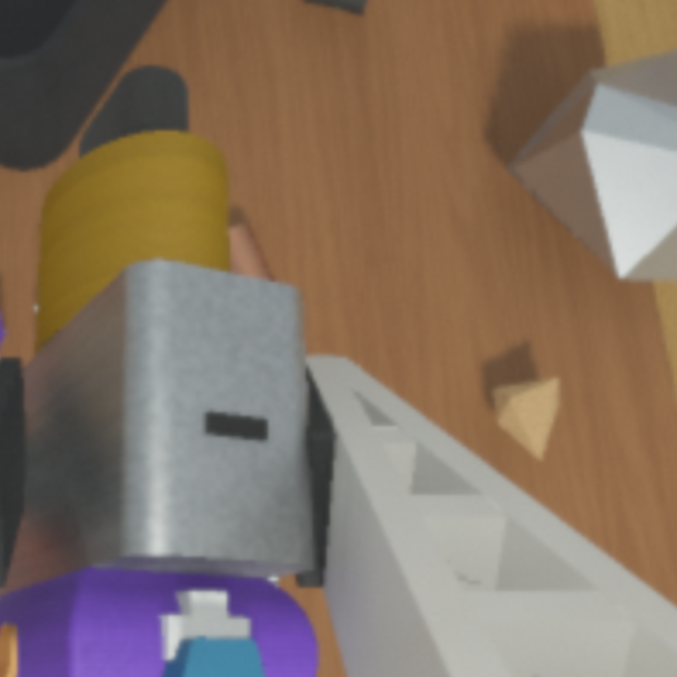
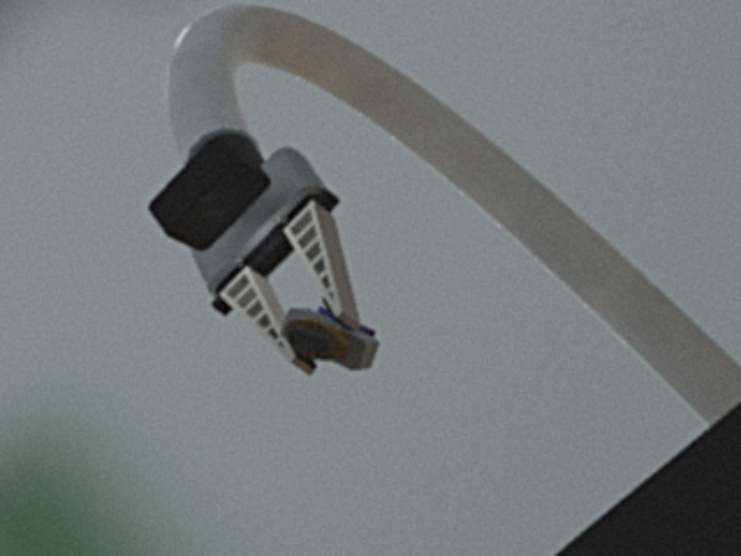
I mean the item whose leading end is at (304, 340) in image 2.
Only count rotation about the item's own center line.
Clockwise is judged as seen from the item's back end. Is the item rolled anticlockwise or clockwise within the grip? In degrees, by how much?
Clockwise, 24°

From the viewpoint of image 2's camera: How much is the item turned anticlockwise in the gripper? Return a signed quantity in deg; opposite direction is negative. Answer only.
+24
